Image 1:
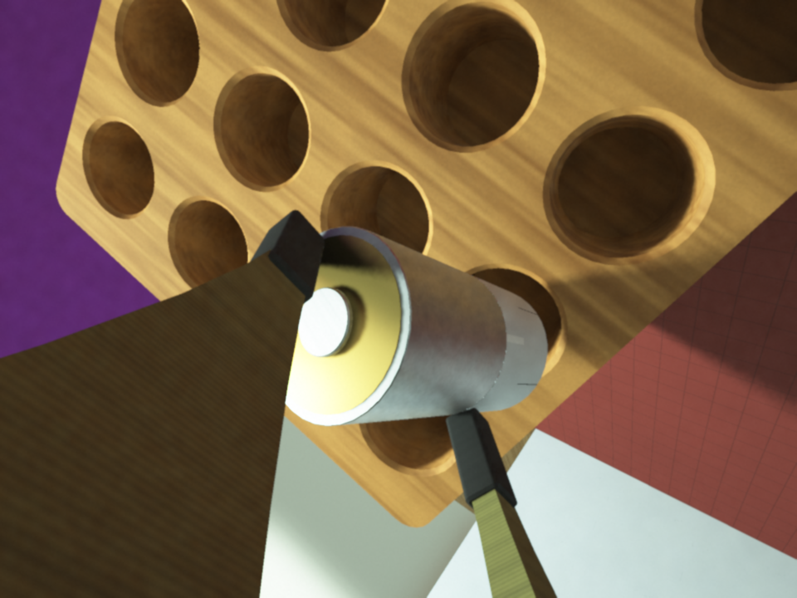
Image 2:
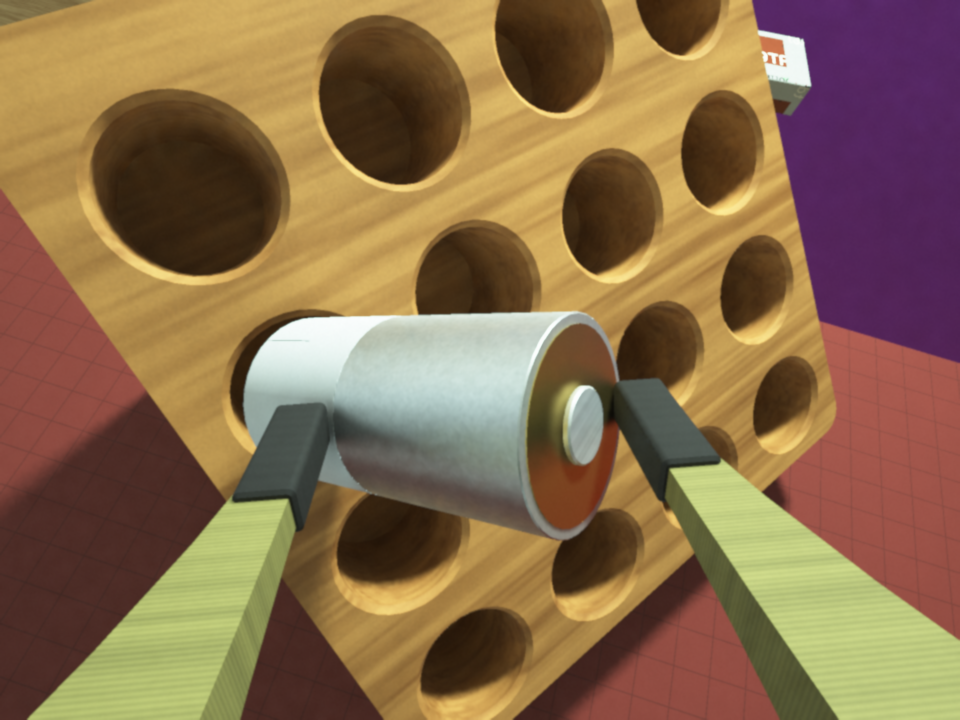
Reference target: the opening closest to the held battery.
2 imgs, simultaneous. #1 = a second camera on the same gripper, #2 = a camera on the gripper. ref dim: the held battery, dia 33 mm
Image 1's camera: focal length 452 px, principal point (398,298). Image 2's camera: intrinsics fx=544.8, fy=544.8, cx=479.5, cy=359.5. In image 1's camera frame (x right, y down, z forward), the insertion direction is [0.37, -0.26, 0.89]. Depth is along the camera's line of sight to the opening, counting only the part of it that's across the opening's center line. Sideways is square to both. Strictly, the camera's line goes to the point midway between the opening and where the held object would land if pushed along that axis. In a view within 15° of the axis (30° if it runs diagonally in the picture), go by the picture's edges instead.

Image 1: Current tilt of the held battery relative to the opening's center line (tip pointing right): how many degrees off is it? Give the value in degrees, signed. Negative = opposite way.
24
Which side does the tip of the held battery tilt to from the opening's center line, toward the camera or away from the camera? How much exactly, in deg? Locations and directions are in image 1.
Away, 15°
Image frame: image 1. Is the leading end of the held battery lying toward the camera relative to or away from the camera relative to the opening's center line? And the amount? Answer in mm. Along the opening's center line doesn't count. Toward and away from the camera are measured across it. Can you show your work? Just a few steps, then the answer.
Image 1: tip at (487,348), opening at (498,327)
Image 2: tip at (315,396), opening at (312,391)
Let g be the gap along the axis, d the offset away from image 1's camera, and s the offset to the right in image 1
s ≈ 0.1 mm
In image 1 it looks 6.5 mm out along the axis: 0.36 g + 0.93 d = 6.5
In image 2 it looks 1.3 mm out along the axis: 0.26 g - 0.97 d + 0.03 s = 1.3
Solving: g = 12.7 mm, d = 2.1 mm
So: Away, 2.1 mm
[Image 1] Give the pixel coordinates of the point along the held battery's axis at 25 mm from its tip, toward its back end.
(440,340)
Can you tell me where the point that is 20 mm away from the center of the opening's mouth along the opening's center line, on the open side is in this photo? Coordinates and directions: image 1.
(484,352)
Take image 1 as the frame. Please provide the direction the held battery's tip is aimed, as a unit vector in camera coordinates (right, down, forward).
[0.59, 0.16, 0.79]
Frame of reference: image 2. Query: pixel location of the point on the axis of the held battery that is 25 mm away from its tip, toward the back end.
(401,405)
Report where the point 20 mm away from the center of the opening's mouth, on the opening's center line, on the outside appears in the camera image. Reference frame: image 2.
(329,410)
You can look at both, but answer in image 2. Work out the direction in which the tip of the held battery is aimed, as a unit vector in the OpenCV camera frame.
[-0.81, -0.03, 0.59]
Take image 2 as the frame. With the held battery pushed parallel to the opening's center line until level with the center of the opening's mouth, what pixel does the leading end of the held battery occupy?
(305,385)
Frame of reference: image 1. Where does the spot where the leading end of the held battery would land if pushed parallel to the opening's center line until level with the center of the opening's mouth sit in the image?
(495,333)
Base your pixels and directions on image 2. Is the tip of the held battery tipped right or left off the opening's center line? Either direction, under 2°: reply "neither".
Left
